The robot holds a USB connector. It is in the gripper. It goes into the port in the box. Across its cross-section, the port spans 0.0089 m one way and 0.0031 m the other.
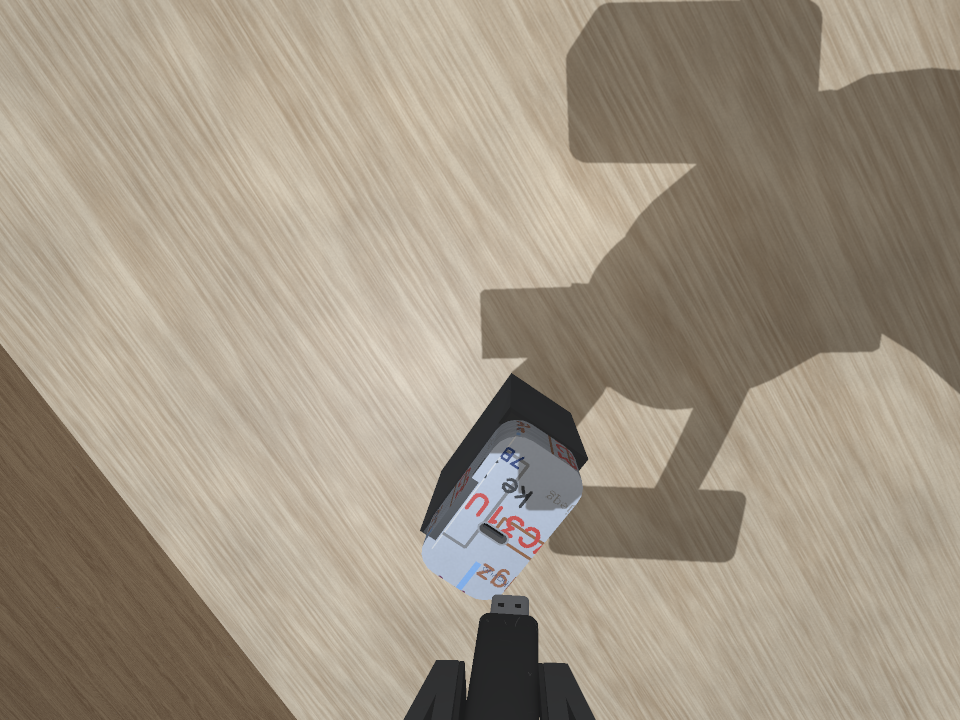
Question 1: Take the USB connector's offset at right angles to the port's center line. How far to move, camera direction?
3 mm away from the camera.
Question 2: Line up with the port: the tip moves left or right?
Left
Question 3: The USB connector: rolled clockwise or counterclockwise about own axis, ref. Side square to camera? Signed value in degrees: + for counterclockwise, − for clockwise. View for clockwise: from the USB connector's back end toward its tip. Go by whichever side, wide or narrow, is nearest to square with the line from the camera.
5
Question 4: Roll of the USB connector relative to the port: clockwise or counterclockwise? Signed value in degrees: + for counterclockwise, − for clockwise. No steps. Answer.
36
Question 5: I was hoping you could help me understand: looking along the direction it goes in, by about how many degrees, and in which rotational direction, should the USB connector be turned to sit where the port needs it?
36° clockwise
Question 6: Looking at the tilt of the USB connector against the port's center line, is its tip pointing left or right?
Right
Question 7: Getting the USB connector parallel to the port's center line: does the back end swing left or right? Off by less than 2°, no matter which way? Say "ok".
Right
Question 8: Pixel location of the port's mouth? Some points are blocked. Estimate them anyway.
(493, 533)
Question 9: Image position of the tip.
(510, 599)
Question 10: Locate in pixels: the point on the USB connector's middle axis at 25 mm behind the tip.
(502, 709)
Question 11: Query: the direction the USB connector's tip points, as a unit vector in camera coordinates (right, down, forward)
[0.12, -0.17, 0.98]
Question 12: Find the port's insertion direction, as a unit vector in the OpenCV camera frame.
[0.08, -0.20, 0.98]
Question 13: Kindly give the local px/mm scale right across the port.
3.5
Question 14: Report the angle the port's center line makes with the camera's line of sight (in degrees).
34°
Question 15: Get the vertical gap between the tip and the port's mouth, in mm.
27 mm
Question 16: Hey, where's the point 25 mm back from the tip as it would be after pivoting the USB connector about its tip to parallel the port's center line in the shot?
(508, 713)
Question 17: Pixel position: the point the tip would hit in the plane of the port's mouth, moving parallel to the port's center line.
(511, 527)
